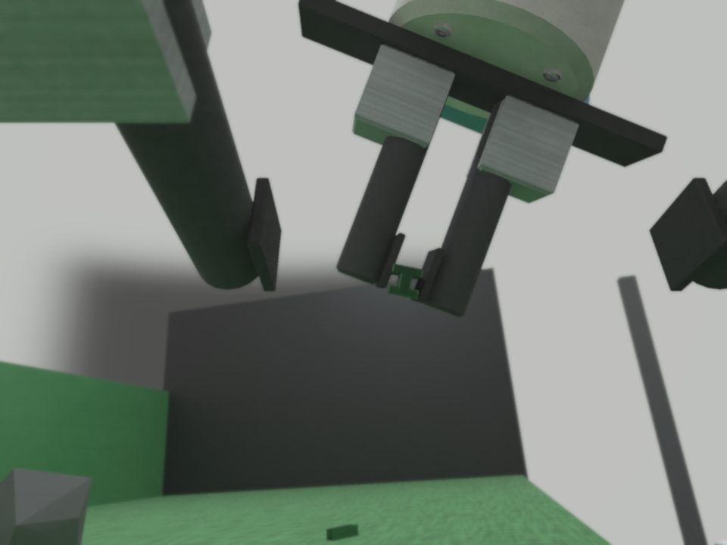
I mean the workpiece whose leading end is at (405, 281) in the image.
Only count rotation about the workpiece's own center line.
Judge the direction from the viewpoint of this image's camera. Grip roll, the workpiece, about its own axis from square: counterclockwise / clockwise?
counterclockwise

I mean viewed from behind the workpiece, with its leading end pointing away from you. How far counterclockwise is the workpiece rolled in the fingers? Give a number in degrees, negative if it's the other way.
-9.5
